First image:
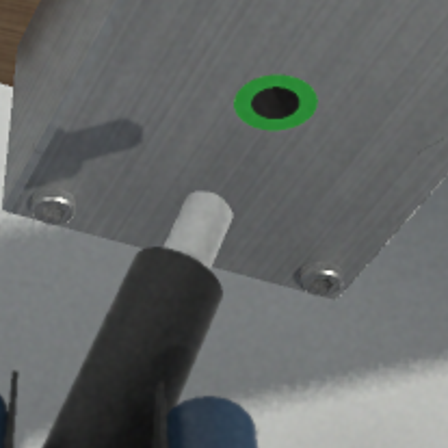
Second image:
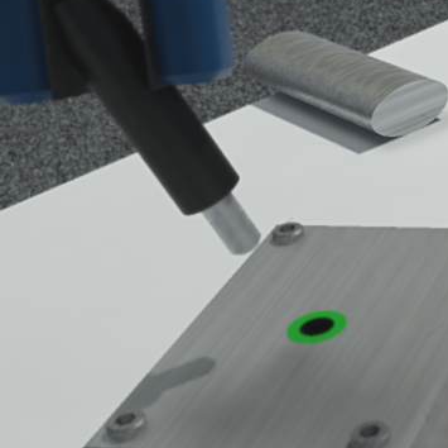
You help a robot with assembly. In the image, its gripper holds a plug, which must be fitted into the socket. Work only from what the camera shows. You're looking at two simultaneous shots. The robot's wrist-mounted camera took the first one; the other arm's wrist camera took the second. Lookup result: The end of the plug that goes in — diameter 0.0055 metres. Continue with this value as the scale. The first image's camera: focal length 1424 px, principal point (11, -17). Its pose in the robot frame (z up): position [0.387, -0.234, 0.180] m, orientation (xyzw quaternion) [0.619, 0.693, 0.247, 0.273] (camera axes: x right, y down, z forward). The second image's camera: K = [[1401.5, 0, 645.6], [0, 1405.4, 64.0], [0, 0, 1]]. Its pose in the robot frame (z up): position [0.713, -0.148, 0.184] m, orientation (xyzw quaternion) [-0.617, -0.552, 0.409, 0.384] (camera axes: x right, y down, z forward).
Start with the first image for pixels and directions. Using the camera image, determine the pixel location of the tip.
(211, 203)
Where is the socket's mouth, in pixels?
(275, 103)
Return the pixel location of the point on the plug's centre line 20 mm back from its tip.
(146, 347)
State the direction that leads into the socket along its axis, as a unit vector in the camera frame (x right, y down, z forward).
[0.07, -0.68, 0.73]
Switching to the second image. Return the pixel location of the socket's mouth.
(316, 326)
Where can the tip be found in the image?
(248, 247)
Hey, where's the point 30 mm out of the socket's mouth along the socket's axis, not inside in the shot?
(284, 162)
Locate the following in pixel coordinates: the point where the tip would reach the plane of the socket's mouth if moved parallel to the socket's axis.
(266, 333)
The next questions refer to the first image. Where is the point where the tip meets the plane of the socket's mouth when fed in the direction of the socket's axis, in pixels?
(207, 97)
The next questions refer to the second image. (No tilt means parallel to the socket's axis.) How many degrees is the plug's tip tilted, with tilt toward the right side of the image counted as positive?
21°
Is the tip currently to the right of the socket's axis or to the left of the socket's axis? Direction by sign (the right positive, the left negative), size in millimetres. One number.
-7.9
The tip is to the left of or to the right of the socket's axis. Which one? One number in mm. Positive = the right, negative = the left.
-7.9
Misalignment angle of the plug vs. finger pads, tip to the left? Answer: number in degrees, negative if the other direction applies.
-21
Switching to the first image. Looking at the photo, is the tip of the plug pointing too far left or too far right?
It's pointing too far right.
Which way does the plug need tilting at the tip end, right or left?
Left
